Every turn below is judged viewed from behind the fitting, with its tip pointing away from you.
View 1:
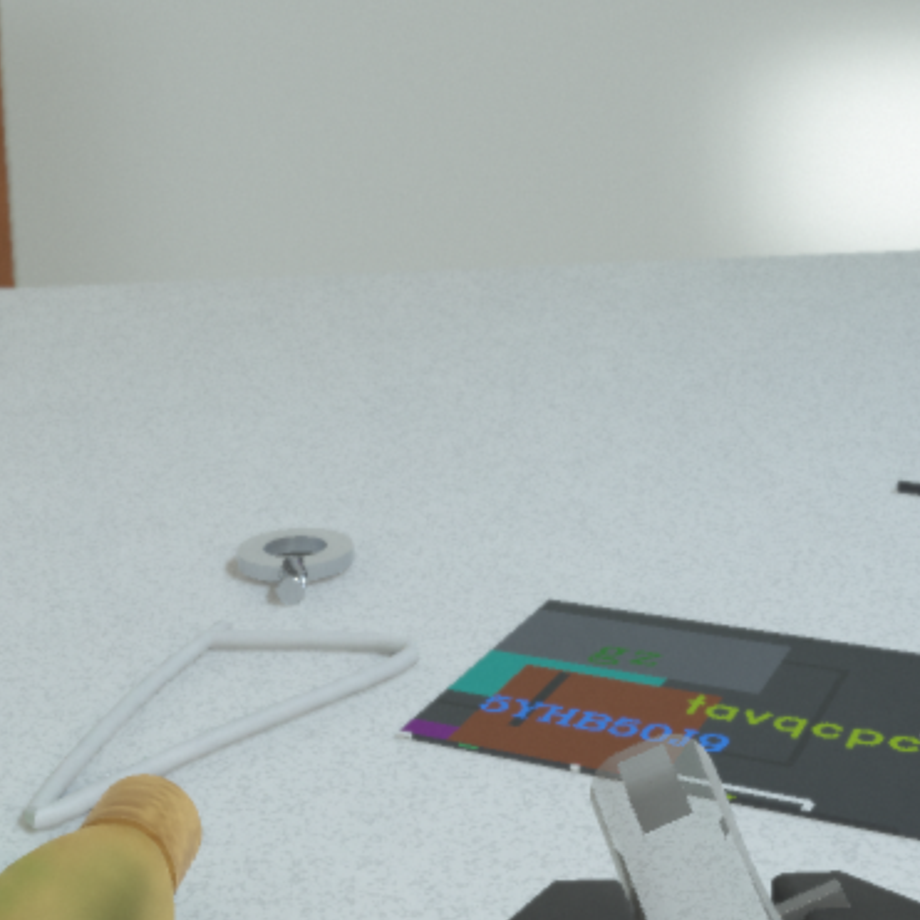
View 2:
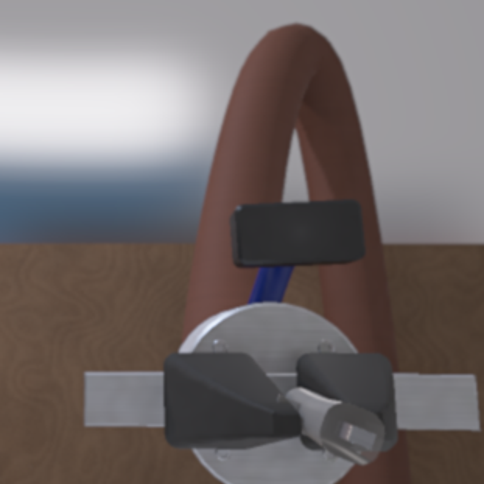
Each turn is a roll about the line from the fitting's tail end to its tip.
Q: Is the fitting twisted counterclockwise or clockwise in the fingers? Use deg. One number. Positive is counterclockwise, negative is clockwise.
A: 22
